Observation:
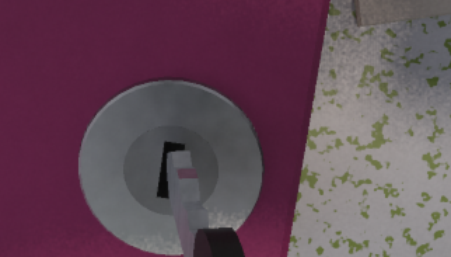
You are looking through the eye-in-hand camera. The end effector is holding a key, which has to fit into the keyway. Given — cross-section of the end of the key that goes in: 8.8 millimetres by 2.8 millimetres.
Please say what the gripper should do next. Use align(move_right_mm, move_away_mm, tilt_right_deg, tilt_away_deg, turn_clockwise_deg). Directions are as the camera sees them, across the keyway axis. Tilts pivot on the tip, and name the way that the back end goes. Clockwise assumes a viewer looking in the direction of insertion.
align(-1.0, 1.9, -5, -17, 7)
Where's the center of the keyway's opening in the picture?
(170, 170)
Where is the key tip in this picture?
(175, 160)
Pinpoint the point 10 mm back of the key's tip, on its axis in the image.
(188, 205)
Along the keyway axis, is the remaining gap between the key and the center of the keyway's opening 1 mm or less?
Yes
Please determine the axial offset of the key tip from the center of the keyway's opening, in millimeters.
1 mm
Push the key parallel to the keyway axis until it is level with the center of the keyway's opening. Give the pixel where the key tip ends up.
(175, 158)
